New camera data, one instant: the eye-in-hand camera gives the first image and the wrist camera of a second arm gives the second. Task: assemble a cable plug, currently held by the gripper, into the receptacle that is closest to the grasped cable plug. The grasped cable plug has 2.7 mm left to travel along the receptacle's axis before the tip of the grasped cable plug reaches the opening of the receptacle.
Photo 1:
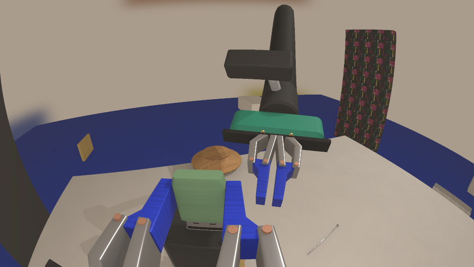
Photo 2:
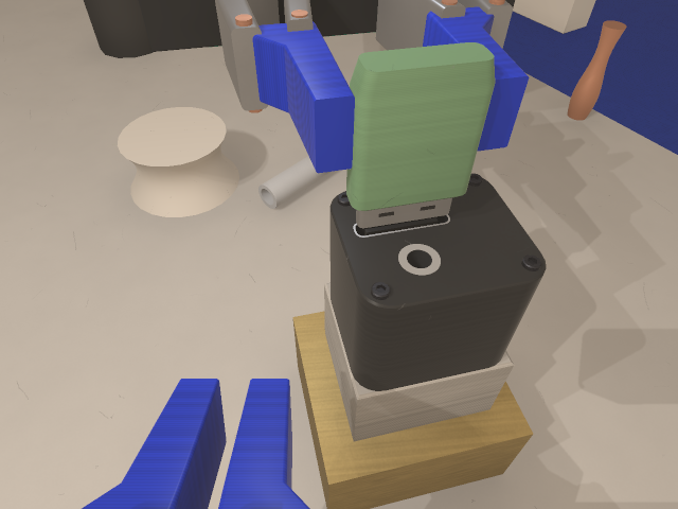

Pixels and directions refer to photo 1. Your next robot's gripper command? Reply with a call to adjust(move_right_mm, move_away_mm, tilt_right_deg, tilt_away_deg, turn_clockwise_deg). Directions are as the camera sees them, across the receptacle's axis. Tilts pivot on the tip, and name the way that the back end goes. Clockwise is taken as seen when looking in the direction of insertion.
adjust(-0.1, 0.0, 0, 0, 0)
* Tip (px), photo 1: (205,224)
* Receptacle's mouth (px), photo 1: (205,226)
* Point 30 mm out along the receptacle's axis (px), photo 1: (201,198)
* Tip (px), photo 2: (402,216)
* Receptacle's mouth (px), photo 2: (402,223)
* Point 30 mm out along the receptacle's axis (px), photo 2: (415,136)
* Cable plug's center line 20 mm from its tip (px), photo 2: (411,159)
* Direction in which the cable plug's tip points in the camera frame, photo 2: [-0.01, 0.69, 0.73]
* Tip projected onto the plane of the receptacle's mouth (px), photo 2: (401,223)
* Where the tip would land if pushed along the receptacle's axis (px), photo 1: (205,226)

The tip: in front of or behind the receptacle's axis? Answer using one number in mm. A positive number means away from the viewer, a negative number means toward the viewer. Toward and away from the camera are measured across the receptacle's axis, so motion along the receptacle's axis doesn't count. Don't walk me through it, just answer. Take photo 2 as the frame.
-0.1
